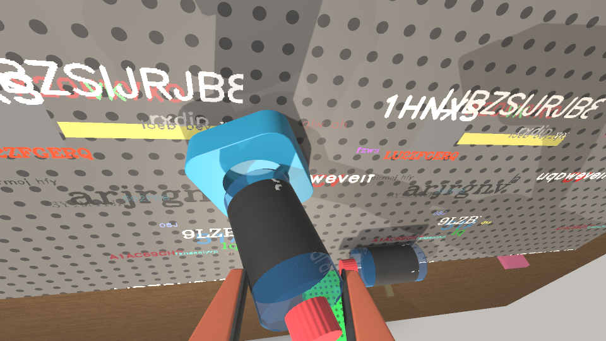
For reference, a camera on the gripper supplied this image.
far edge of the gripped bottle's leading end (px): (258, 210)
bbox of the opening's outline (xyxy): [222, 159, 289, 202]
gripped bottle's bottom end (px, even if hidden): (256, 191)
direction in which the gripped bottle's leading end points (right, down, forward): [-0.39, -0.64, 0.66]
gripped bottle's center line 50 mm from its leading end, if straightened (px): (263, 293)

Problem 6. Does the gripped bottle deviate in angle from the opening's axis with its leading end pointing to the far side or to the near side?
far side
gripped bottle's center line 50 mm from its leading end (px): (294, 280)
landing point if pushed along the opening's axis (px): (256, 180)
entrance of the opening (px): (256, 182)
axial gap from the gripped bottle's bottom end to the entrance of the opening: 7.6 mm
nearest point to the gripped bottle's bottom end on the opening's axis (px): (257, 194)

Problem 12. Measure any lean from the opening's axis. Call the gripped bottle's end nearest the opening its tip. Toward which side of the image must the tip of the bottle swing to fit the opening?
Right

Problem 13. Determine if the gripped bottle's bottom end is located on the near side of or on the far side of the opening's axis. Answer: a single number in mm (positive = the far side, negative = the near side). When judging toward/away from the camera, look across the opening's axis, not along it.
-2.3

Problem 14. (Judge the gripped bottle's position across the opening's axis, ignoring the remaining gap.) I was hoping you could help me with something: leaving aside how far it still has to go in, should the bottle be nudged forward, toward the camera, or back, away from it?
back
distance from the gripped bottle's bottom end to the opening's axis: 2.3 mm
